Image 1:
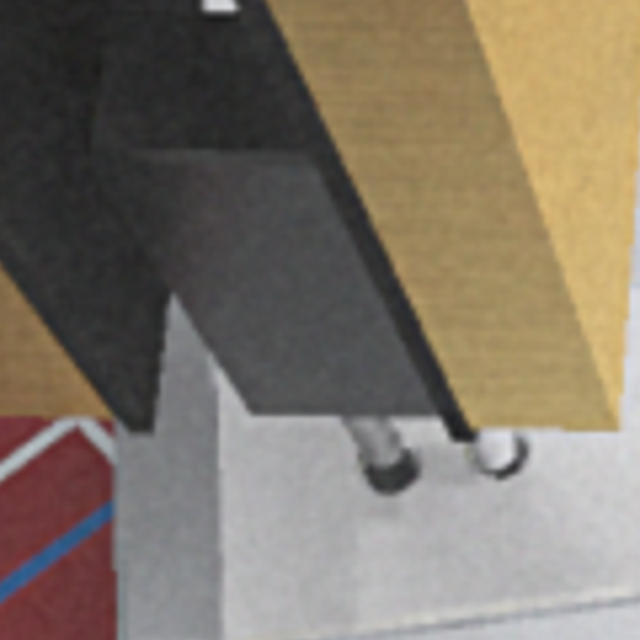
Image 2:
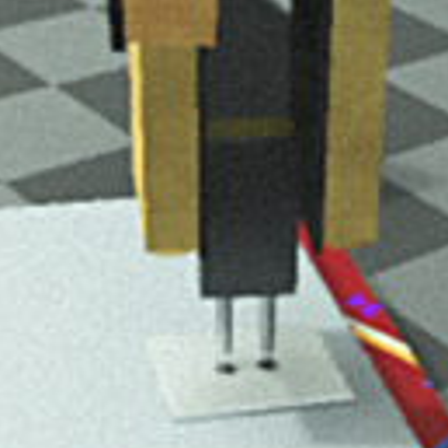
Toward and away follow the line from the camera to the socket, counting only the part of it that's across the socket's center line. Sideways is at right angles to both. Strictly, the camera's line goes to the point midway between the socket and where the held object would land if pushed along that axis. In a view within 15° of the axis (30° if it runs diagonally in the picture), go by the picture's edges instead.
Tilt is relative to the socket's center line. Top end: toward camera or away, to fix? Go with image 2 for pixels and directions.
toward
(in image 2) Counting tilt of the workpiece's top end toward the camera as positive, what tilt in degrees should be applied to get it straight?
4°
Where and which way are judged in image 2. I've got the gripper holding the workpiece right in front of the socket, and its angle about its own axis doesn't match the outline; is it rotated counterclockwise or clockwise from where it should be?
It's rotated 9° clockwise from where it should be.
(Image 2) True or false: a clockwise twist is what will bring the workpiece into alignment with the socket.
False
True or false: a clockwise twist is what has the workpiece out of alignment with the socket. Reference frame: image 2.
True
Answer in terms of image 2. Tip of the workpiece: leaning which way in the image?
Right
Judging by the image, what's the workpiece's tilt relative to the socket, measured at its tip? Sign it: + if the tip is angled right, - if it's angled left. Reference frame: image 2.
3°
